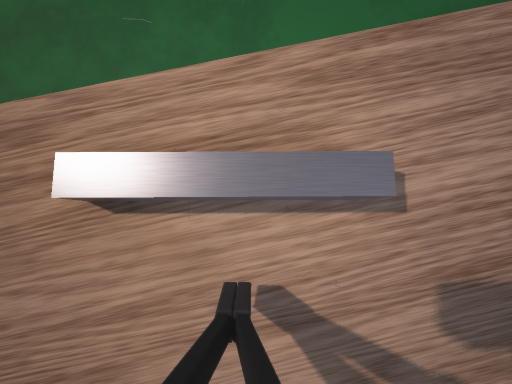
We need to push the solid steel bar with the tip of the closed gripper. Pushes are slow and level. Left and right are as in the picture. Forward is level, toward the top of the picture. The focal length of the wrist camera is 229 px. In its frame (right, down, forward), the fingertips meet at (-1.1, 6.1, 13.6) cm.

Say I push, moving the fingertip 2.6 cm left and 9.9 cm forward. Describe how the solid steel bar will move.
It slides, and turns clockwise by about 15° (seen from above).

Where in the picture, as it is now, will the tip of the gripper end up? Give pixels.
(198, 133)

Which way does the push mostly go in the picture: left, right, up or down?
up

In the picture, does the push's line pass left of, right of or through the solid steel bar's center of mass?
Left of it

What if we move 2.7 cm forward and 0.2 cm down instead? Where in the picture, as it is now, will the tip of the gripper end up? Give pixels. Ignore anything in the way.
(238, 248)

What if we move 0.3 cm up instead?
(237, 297)
